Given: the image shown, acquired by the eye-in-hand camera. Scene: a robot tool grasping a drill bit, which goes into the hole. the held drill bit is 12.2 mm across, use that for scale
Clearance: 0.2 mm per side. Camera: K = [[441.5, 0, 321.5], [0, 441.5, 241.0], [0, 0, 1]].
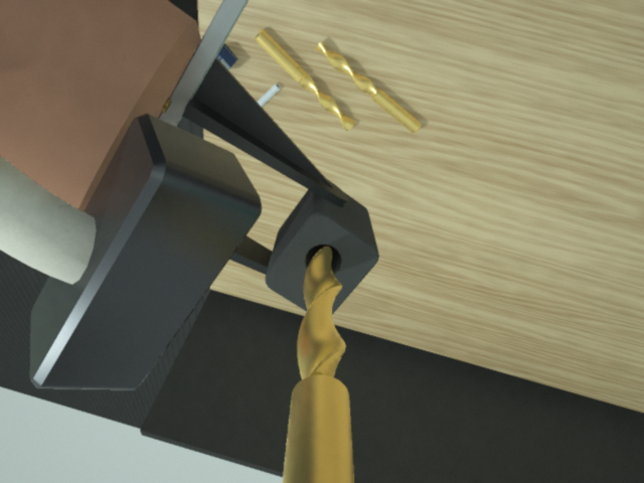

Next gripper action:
It's lined up and straight, so push it straight in.

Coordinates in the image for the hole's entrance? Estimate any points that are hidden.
(323, 261)

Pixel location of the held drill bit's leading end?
(323, 261)

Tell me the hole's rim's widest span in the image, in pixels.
36 px

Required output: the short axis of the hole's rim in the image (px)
32 px

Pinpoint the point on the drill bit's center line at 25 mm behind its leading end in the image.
(322, 298)

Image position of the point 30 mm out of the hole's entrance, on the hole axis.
(322, 306)

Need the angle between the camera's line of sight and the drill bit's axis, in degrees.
25.7 degrees

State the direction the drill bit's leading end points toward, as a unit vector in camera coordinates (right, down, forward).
[0.01, -0.39, 0.92]

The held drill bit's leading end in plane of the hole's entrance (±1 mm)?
yes

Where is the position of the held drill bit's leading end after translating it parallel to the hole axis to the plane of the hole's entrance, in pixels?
(323, 261)
